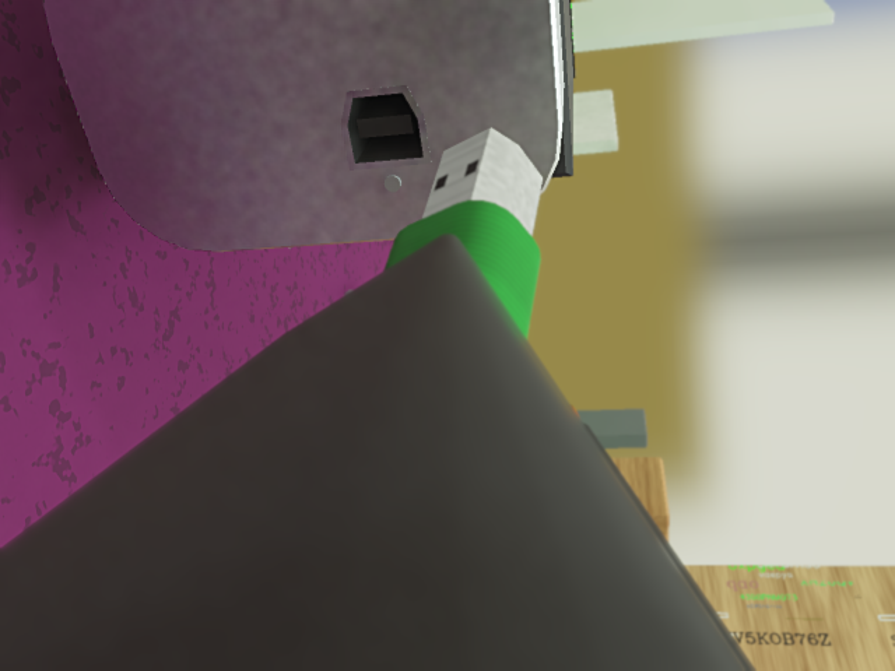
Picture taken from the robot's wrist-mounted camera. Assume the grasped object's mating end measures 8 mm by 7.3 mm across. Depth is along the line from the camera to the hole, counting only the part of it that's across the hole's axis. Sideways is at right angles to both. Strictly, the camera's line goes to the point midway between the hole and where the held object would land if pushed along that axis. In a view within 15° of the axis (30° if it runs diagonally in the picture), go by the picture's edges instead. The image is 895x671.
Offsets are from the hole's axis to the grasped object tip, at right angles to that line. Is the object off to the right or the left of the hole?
It's off to the right.

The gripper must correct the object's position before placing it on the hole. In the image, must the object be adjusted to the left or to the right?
To the left

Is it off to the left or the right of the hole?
right

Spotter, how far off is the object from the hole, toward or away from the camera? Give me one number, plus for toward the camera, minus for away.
+6.6 mm

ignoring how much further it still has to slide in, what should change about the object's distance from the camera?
make it farther

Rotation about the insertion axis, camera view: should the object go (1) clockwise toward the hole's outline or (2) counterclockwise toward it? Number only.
1

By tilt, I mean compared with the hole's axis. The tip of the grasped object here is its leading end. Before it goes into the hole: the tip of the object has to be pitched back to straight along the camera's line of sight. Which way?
Away from the lens

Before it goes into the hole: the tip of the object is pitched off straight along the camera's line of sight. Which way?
Toward the lens
